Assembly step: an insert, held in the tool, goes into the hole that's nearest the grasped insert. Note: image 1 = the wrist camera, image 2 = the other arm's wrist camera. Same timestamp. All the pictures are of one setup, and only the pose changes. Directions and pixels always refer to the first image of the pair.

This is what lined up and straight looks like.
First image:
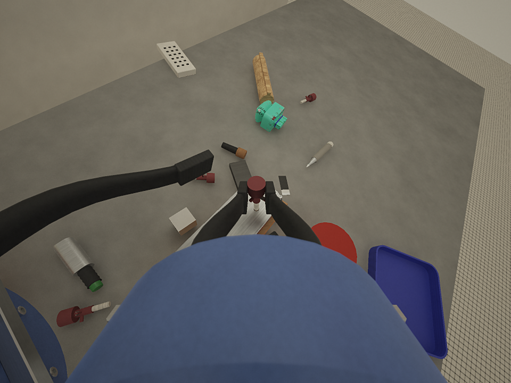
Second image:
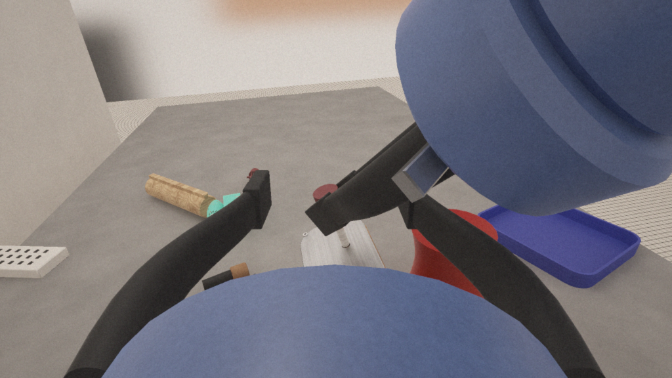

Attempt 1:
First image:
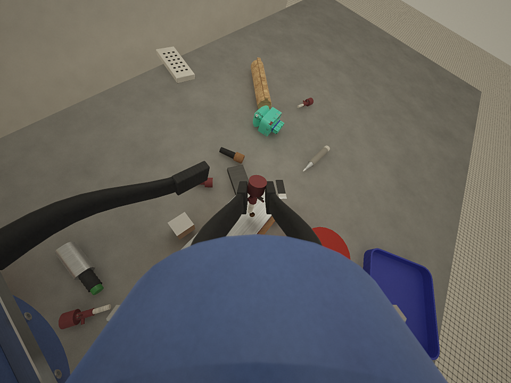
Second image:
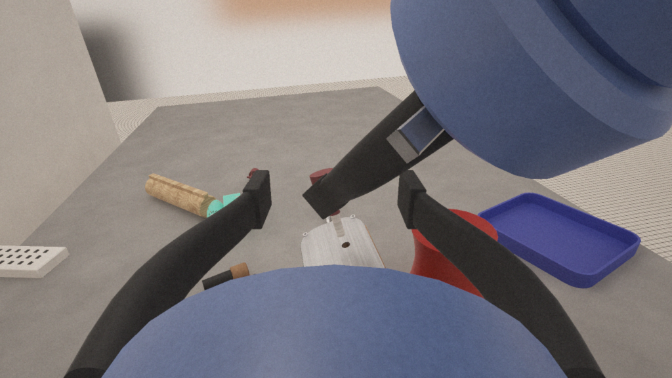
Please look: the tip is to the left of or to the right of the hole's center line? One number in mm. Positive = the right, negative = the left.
-2.2

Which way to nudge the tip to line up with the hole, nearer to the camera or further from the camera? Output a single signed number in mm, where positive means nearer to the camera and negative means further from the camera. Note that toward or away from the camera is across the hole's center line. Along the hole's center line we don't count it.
-1.8

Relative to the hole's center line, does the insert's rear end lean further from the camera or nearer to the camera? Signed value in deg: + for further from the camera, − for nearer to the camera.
+7.7
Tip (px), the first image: (249,211)
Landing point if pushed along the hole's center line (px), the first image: (250,216)
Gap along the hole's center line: 11.0 mm

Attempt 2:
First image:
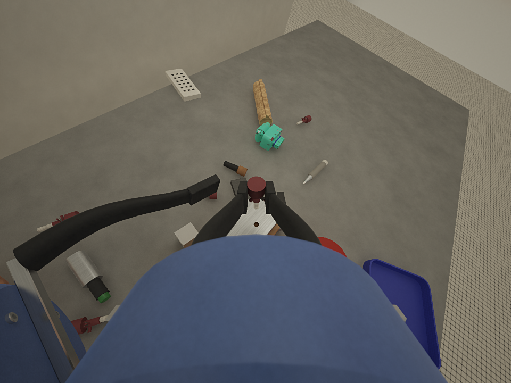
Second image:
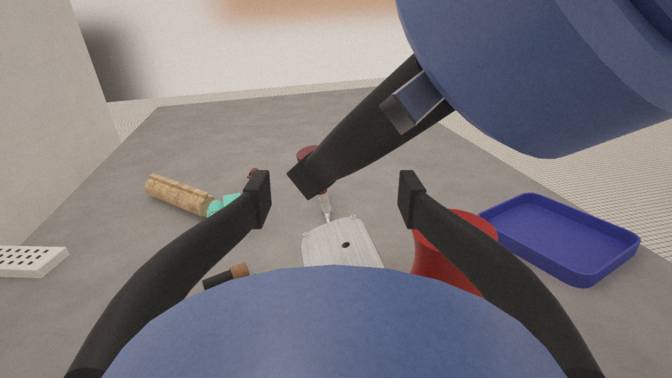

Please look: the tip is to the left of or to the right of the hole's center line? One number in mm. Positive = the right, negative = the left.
-0.3

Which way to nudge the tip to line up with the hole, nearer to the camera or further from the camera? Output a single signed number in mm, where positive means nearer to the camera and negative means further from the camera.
+5.1

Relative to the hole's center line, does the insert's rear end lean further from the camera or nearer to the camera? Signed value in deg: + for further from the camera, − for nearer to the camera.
-6.6
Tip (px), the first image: (256,207)
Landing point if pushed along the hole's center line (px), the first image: (256,220)
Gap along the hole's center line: 28.5 mm

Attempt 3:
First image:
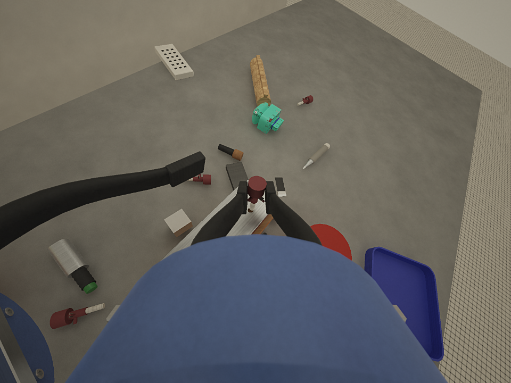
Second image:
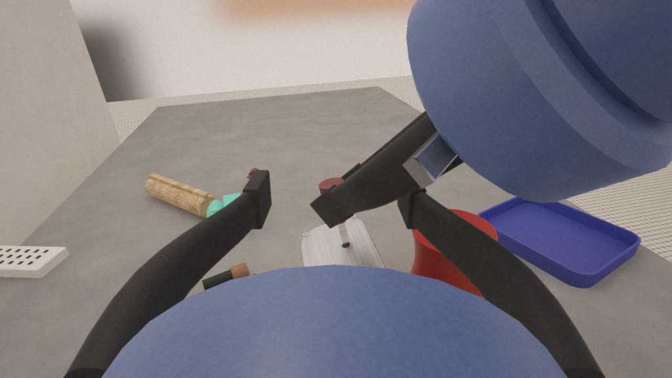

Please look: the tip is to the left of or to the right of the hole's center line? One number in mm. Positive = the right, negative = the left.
+1.7

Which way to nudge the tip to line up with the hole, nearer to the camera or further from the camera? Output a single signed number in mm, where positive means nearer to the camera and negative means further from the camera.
+0.9

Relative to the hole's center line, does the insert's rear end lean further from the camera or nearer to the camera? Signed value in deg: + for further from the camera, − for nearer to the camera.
-0.6
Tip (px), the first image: (251,208)
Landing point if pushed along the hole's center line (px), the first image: (252,209)
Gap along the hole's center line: 2.0 mm

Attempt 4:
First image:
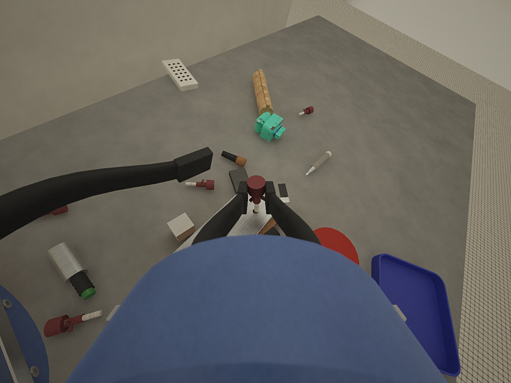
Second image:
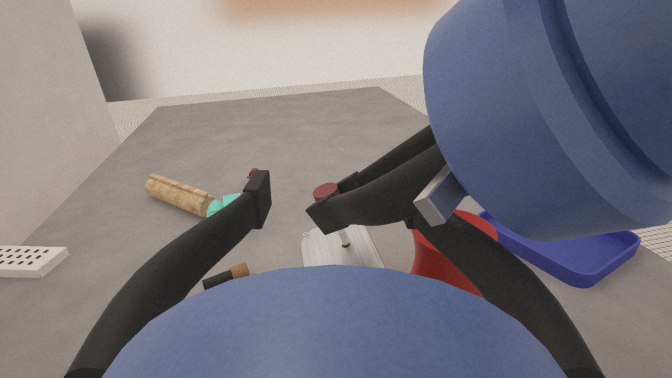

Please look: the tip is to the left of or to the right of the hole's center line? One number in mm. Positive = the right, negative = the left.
+1.7

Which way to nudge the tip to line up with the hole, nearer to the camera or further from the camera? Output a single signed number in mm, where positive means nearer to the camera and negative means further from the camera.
+0.9

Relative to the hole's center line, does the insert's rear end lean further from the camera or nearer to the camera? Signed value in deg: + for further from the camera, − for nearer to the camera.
-0.1
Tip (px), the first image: (257,210)
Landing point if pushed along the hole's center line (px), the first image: (257,210)
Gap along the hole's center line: 0.7 mm
